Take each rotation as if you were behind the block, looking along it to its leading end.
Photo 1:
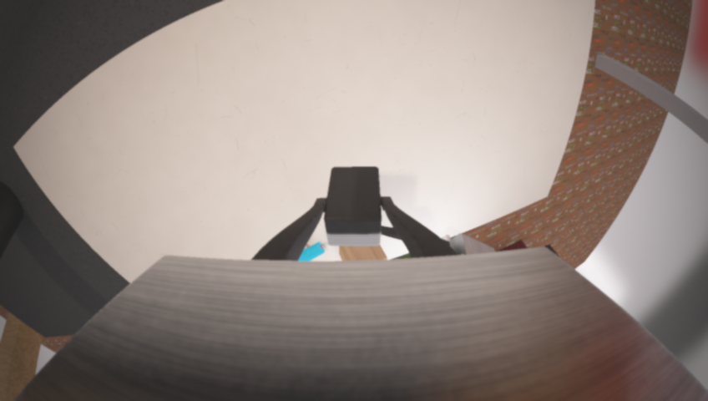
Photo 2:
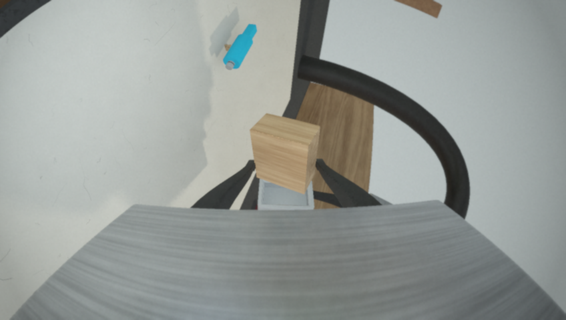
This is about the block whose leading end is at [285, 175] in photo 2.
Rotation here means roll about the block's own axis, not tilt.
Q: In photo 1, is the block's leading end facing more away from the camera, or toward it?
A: Toward
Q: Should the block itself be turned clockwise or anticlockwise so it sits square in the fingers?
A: Anticlockwise
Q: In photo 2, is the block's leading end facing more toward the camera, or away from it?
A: Away
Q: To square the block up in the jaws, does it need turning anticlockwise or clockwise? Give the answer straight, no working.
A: Anticlockwise
